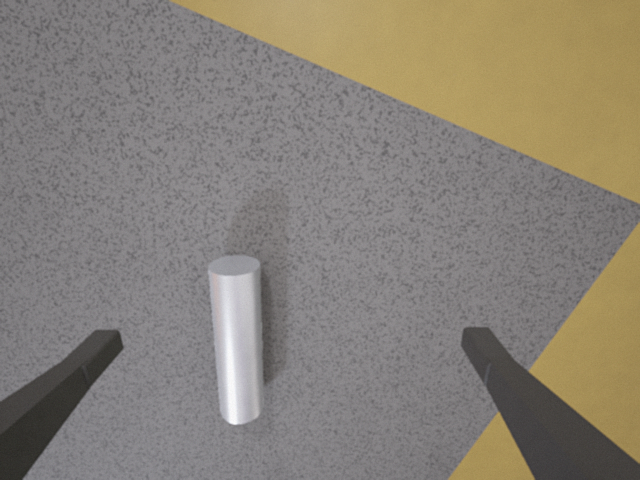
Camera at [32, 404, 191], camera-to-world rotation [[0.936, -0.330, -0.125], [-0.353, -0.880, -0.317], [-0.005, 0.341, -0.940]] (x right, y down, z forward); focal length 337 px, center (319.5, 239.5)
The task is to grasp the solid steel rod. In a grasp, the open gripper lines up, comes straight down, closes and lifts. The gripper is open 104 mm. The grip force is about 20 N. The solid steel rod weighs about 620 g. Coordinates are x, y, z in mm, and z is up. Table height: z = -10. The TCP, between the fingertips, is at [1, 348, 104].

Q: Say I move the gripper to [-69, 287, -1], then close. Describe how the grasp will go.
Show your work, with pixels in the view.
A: Open fingertips: [168, 343] and [320, 342]
Their height above the table: 9 mm
Way in: clear.
The fingers overlap it by 22 mm from their tips.
Width at the pads: 30 mm
Once gripped, the pads press on it head-on.
Weight: about 620 g
Center of mass: [238, 341], 6 mm horizontally from the middle of where it's gripped
The pads can hold that.
Answer: It's held firmly, and lifts cleanly.
